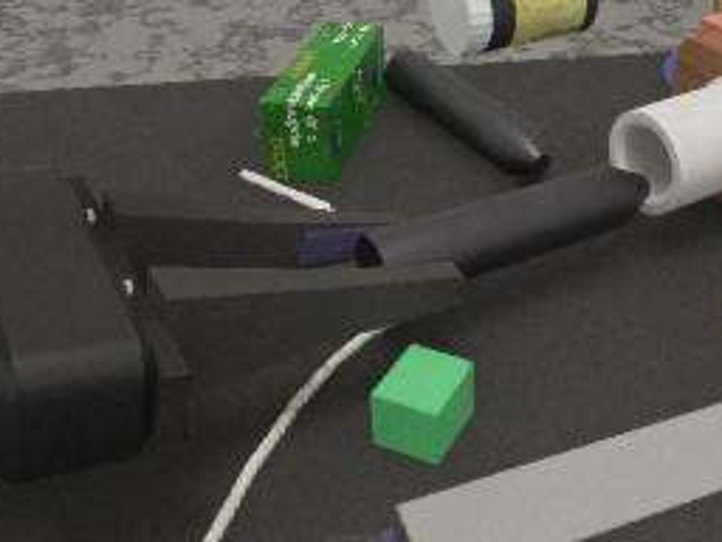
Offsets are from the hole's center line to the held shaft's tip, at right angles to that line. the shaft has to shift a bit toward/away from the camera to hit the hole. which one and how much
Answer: toward, 4.7 mm

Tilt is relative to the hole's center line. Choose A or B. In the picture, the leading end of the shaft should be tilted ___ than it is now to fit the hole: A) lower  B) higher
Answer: B

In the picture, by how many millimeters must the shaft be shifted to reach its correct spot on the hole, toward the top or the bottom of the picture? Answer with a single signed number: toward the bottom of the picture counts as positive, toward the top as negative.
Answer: -7.3 mm

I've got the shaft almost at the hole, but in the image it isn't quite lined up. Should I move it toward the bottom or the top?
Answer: top

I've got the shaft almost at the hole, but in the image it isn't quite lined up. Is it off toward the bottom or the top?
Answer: bottom
